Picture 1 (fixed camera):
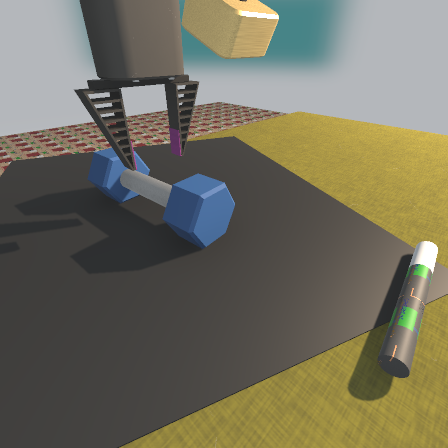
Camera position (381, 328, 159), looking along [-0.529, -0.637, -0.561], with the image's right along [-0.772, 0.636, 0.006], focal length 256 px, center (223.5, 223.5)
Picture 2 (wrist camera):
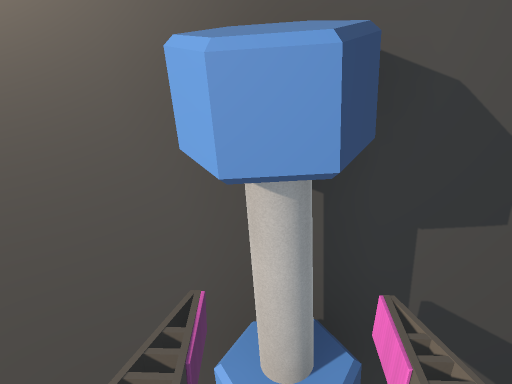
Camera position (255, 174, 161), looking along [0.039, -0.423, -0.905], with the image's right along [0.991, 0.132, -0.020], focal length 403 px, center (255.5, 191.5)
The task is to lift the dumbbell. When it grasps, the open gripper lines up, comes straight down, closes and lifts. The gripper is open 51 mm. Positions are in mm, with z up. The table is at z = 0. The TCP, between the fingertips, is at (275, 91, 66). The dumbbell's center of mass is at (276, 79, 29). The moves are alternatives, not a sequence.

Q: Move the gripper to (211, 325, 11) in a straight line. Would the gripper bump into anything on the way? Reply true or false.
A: true

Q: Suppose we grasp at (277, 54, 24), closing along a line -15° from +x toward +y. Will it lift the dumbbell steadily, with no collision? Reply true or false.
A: false

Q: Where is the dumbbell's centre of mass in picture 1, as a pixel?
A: (155, 190)
